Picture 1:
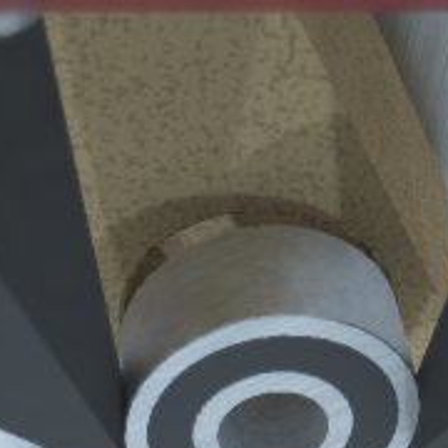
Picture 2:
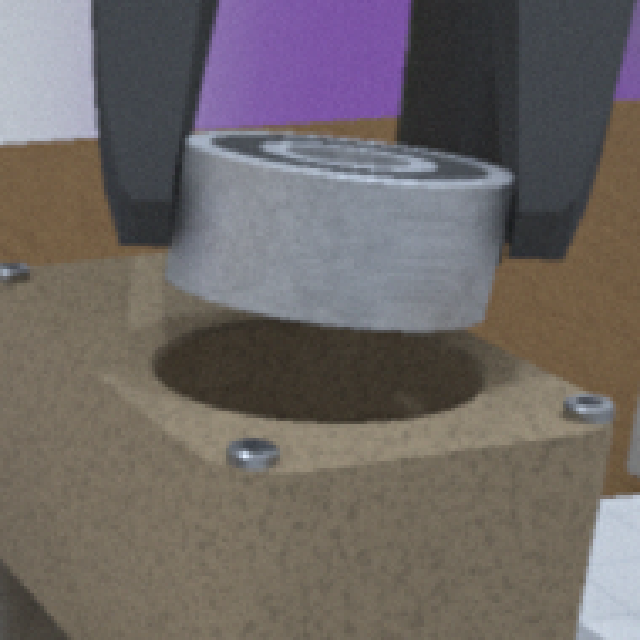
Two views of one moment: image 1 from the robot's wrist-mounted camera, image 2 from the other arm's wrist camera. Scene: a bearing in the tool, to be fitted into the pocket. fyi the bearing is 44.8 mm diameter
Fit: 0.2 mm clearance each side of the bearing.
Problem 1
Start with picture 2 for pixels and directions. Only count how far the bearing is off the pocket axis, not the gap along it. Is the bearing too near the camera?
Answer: No
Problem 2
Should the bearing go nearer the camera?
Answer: Yes
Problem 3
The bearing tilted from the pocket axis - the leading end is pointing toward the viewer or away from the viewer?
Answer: toward
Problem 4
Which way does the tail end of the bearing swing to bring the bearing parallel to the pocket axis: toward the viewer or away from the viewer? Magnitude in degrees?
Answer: 6° toward
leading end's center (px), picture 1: [259, 344]
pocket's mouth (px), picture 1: [258, 321]
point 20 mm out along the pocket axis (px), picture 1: [259, 417]
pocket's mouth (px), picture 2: [316, 367]
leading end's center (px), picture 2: [322, 293]
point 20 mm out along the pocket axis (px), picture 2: [330, 226]
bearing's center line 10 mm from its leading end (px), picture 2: [336, 221]
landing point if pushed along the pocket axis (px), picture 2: [316, 356]
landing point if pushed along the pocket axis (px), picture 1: [258, 301]
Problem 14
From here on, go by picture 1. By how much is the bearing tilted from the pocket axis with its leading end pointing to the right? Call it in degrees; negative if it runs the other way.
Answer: -6
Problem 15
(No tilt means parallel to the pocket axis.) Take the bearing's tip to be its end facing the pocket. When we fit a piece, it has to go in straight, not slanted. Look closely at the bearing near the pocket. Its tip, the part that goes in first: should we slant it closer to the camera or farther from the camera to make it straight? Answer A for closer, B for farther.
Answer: A
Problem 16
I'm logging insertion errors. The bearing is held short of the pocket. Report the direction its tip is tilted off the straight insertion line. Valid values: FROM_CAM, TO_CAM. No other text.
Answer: FROM_CAM
